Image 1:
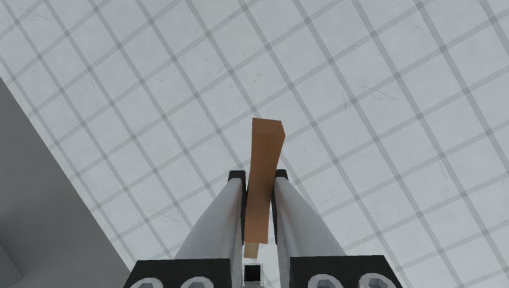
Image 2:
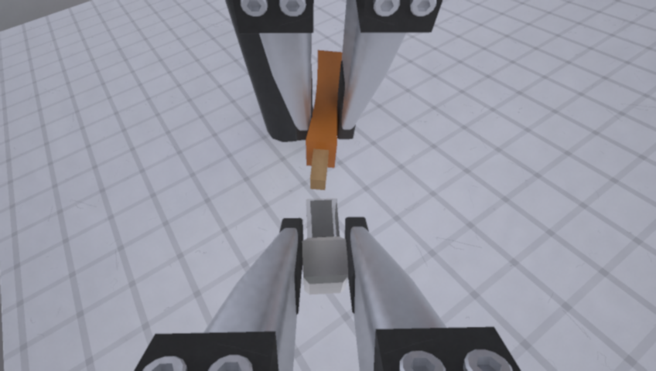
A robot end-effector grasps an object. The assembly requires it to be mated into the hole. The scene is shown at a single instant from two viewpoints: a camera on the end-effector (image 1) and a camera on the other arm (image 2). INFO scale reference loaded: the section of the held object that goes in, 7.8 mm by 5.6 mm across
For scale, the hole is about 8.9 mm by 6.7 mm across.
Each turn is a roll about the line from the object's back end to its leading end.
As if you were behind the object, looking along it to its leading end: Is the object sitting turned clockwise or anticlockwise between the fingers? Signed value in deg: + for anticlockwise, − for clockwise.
-0.2
